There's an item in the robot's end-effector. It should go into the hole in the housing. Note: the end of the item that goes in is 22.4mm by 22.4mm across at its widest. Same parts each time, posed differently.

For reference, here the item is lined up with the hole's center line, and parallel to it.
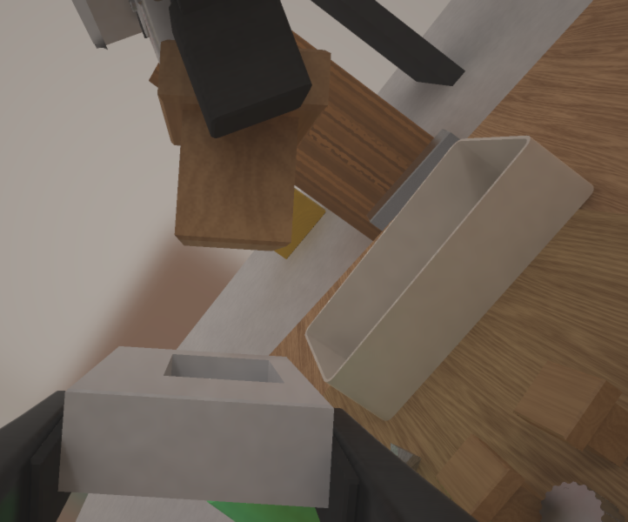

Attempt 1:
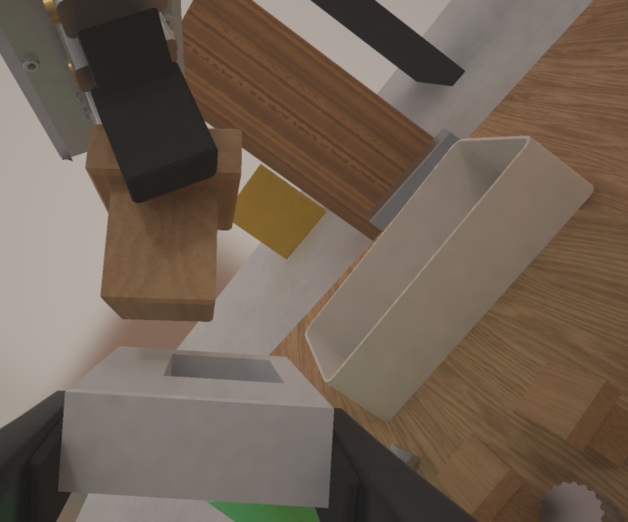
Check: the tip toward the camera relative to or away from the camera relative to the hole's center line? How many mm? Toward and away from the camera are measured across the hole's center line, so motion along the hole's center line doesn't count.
1 mm away
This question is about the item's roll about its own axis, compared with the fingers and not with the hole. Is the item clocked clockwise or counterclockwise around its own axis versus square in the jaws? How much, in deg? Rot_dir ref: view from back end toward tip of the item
0°
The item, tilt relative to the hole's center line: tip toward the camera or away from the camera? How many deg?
15° toward
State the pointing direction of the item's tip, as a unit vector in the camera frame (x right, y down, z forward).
[-0.03, 0.96, -0.29]
